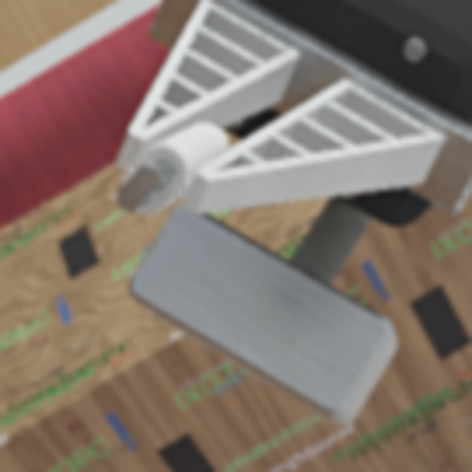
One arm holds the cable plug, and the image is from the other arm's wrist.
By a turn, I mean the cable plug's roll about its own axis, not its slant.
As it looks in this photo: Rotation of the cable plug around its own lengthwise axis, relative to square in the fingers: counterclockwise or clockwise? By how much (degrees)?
18.0° clockwise

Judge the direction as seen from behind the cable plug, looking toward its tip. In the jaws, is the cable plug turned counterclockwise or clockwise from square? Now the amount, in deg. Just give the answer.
18.0° counterclockwise

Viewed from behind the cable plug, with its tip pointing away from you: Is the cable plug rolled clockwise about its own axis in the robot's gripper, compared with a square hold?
No
